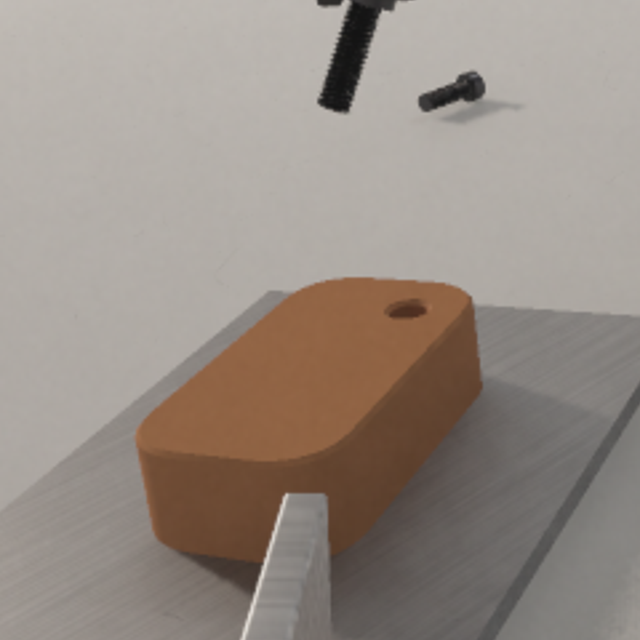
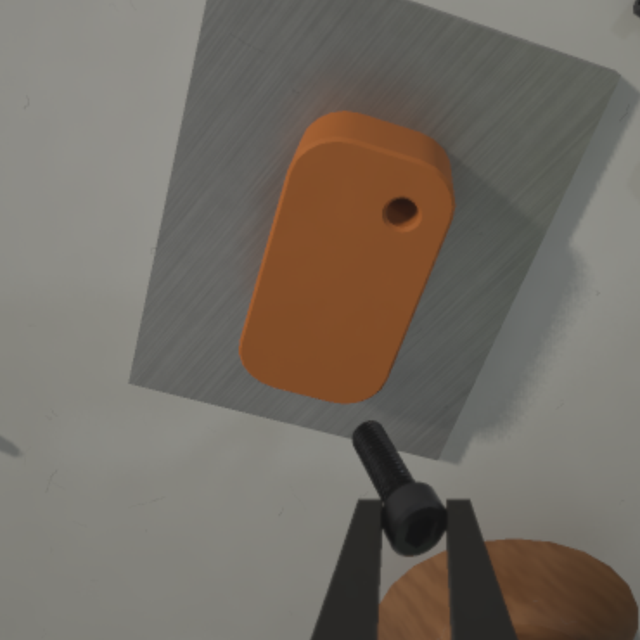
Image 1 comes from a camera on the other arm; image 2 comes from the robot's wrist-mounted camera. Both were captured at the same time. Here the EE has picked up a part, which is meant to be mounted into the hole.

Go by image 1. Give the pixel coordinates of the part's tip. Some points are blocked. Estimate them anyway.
[333, 108]
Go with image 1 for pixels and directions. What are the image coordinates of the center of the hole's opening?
[408, 308]
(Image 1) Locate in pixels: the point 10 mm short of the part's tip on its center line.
[351, 51]
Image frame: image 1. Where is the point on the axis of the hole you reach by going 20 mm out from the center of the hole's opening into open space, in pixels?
[395, 208]
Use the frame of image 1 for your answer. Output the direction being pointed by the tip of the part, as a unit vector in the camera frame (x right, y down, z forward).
[-0.32, 0.92, 0.22]
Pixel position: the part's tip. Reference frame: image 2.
[367, 434]
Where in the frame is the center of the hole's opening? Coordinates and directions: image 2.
[402, 214]
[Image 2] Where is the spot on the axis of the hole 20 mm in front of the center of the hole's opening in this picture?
[400, 261]
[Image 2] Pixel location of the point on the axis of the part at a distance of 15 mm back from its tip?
[399, 493]
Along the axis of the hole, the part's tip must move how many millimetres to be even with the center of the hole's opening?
45.5 mm
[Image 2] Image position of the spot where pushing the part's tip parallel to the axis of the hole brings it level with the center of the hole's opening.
[379, 287]
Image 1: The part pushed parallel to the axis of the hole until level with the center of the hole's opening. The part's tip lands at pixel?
[366, 355]
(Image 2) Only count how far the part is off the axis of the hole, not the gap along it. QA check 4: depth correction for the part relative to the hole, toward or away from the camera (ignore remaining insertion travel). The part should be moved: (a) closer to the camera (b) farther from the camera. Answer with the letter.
a
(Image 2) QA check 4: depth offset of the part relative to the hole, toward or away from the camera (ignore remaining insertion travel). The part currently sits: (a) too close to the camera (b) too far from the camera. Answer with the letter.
b
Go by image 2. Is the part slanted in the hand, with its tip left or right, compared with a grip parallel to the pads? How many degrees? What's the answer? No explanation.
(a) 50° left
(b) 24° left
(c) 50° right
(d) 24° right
b
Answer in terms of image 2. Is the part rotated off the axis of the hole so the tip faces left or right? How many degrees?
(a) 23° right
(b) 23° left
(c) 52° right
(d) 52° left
b
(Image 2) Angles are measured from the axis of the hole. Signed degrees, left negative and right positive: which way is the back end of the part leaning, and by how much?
+23°
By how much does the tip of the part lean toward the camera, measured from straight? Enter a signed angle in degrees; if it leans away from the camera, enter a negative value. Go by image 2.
-10°
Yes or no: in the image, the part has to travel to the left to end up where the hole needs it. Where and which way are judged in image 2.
No
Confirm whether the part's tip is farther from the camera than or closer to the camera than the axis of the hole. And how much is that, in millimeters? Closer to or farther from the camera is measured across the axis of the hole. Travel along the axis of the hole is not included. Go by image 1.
18.3 mm closer
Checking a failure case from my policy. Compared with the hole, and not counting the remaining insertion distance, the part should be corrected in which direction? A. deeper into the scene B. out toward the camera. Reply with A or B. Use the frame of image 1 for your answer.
A
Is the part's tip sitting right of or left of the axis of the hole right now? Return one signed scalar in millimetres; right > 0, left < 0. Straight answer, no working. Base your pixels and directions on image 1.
-8.5
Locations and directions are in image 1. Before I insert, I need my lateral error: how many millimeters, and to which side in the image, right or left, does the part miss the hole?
8.5 mm, left
